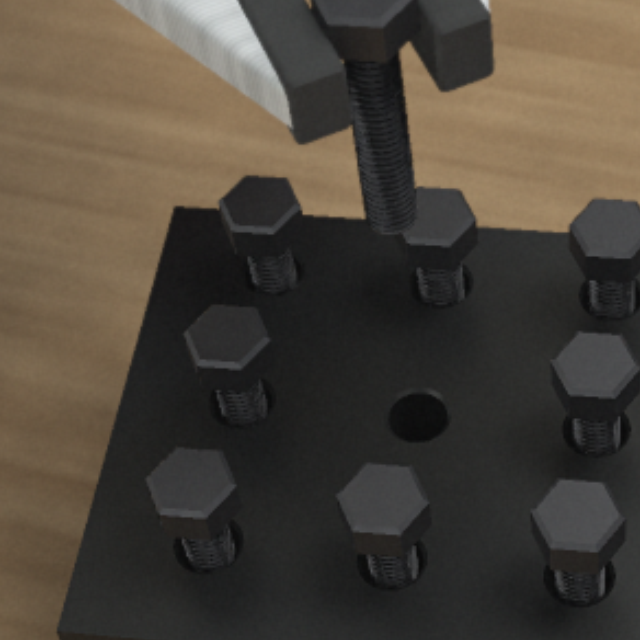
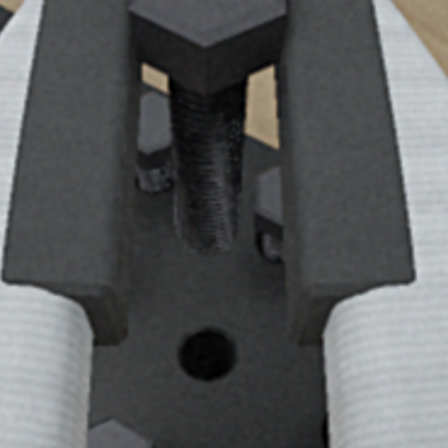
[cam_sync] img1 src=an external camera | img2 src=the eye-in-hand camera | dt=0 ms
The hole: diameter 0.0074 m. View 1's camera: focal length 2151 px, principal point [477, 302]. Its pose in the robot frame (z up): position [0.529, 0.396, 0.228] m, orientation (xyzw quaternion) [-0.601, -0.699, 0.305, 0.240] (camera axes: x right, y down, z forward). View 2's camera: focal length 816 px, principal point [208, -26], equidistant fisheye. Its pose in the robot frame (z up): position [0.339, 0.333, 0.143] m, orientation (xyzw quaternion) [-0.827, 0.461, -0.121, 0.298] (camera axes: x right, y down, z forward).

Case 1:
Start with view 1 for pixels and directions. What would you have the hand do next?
It's lined up and straight, so slide it straight in.
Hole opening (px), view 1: [417, 414]
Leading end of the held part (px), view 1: [391, 215]
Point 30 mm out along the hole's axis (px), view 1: [398, 265]
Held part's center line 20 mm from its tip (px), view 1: [375, 91]
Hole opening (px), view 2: [207, 353]
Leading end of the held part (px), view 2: [207, 229]
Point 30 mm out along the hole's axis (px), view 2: [207, 267]
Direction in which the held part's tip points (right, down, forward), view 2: [0.00, 0.70, 0.72]
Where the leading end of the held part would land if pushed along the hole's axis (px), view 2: [207, 353]
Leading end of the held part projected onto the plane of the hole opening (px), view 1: [417, 415]
